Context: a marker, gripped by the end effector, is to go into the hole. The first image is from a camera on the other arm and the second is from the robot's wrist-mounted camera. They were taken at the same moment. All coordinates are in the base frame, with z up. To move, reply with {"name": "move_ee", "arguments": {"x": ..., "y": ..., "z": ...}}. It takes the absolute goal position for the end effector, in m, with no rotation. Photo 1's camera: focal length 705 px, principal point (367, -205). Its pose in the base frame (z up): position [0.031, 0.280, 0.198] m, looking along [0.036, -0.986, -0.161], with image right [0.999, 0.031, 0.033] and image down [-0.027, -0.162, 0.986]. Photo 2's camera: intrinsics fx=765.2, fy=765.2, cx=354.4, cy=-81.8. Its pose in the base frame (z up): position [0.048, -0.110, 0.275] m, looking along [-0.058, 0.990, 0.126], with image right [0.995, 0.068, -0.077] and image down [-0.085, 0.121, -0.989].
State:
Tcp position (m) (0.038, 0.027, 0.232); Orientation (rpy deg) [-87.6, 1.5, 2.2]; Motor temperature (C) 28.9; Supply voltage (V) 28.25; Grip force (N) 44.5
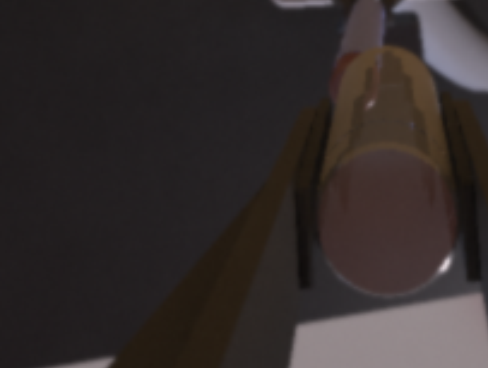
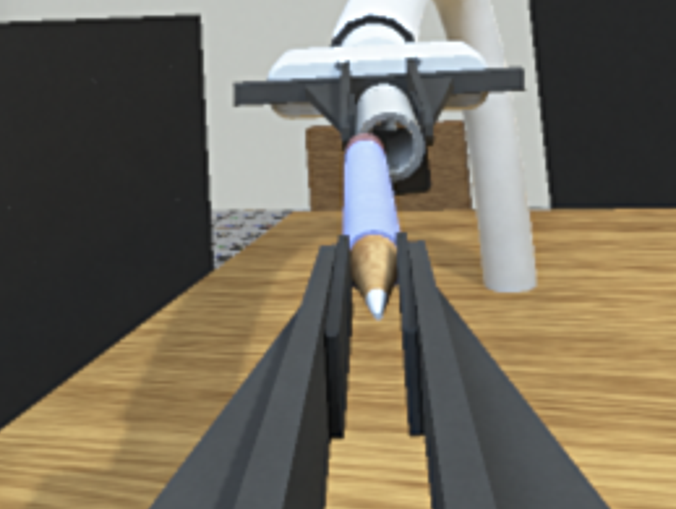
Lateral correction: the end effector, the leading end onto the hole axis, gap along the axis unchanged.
{"name": "move_ee", "arguments": {"x": 0.045, "y": 0.028, "z": 0.231}}
